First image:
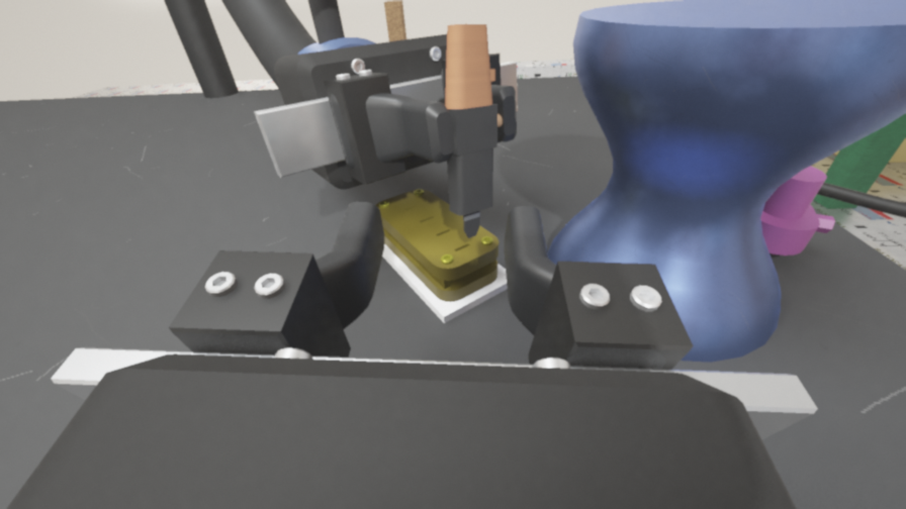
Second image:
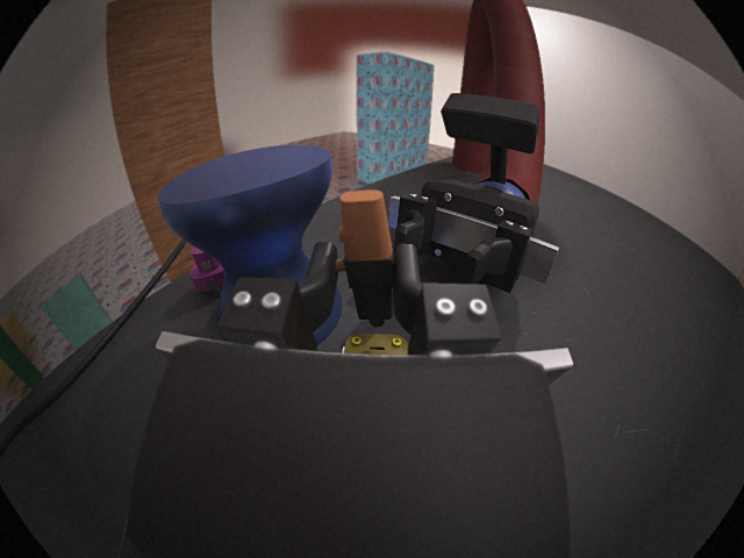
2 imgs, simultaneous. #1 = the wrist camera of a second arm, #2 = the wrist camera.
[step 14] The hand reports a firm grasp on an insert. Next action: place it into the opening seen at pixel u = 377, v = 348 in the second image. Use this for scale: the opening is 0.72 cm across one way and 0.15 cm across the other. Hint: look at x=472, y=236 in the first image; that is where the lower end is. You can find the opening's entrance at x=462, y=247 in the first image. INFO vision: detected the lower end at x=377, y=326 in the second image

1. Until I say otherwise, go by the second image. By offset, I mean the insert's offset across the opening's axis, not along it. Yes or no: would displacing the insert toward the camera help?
Yes
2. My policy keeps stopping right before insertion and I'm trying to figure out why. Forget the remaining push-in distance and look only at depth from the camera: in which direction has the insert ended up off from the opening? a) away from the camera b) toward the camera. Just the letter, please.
a
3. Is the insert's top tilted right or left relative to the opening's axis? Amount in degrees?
Left, 5 degrees
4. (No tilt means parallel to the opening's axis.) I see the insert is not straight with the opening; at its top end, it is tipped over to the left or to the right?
It is tipped to the left.
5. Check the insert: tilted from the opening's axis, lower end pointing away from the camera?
Yes
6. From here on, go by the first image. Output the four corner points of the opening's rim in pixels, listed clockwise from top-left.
x=453, y=249, x=468, y=243, x=470, y=245, x=456, y=251
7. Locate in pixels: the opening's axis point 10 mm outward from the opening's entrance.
x=461, y=226
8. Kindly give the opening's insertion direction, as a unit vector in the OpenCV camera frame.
[0.05, 0.80, 0.60]
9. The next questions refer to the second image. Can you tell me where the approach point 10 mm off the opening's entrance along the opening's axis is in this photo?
x=377, y=335
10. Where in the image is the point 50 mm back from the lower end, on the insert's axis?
x=367, y=242
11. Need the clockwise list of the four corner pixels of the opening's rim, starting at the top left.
x=369, y=346, x=384, y=347, x=384, y=349, x=369, y=349
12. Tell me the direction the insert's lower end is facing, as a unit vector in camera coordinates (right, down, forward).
[0.08, 0.69, 0.72]
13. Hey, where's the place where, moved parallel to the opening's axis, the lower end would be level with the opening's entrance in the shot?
x=377, y=337
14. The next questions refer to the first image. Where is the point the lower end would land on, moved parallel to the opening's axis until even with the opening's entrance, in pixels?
x=472, y=255
